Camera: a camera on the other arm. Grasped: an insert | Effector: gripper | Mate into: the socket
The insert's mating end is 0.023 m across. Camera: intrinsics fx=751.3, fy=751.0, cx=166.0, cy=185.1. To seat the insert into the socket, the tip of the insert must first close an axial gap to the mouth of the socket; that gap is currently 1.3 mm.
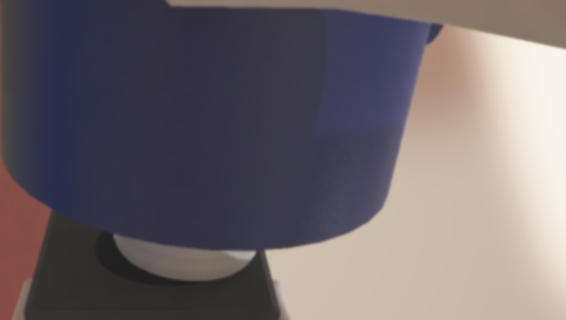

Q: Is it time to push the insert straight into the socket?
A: Not yet. Swing the insert's rear end 4° to the left, pivoting on its tip. Shift the insert 2.7 mm to the left and 1.2 mm further from the camera. Then guide it straight in.
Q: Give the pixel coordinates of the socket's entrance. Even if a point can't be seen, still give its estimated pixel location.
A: (167, 245)
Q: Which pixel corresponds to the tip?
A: (184, 242)
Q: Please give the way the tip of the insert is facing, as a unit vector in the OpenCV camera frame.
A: [-0.09, 0.89, 0.44]
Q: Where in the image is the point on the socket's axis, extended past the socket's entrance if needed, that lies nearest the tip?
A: (167, 238)
